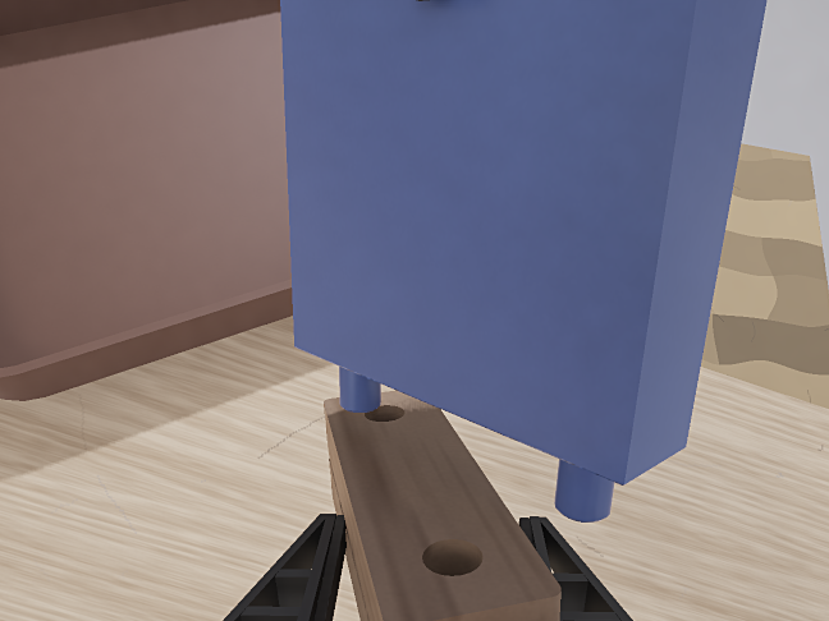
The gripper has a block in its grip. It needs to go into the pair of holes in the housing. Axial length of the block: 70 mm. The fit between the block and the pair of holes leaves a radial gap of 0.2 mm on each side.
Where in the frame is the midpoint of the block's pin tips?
(454,450)
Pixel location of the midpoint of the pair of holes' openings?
(411,470)
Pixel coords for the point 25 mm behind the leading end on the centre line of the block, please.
(462,294)
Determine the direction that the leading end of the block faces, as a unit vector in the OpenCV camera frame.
[-0.03, 0.94, 0.35]
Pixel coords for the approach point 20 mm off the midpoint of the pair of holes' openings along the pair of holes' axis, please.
(406,352)
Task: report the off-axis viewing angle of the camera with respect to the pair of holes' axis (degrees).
61
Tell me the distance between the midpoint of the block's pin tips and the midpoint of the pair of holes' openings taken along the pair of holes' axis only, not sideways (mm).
3.5
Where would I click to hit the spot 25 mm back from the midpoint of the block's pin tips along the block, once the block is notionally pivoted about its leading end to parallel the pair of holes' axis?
(451,295)
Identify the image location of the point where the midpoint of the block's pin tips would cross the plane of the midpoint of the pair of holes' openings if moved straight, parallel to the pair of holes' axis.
(455,470)
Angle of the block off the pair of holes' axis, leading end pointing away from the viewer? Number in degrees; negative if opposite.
-1
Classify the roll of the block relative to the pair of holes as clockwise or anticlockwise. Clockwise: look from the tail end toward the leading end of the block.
Anticlockwise
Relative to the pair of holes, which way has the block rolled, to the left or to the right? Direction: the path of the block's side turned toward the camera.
Right
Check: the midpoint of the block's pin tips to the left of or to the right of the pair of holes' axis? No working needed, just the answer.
Right
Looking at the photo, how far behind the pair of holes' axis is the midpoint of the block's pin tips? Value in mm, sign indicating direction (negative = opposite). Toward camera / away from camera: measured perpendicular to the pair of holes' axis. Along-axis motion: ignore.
-0.3
